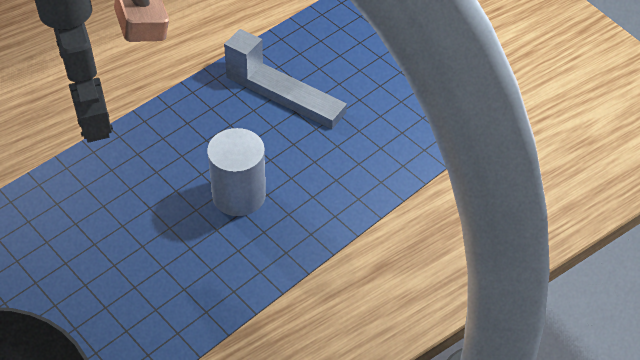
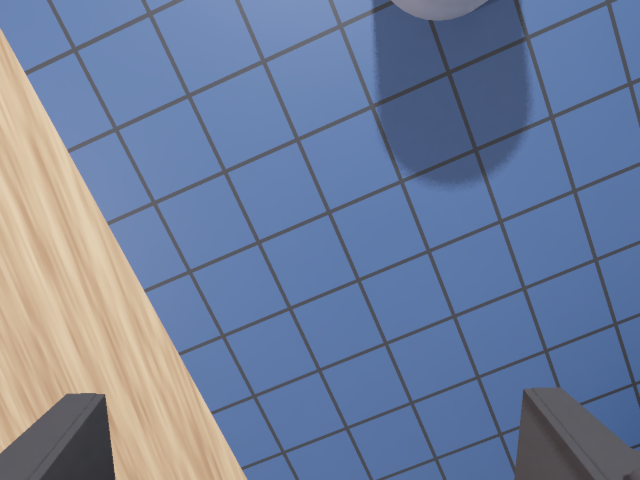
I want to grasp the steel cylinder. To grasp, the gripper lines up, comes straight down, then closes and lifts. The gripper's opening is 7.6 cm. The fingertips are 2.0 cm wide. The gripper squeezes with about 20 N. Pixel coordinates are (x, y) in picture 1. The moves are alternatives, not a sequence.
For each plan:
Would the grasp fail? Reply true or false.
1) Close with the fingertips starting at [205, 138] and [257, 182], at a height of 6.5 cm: false
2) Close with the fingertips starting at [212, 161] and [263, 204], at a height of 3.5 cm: false
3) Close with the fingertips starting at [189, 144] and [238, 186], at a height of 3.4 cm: true
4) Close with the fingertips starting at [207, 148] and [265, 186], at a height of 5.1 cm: false
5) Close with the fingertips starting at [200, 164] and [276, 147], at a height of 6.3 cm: false
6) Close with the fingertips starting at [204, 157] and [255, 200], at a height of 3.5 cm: false
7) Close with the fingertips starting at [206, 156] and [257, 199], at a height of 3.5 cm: false
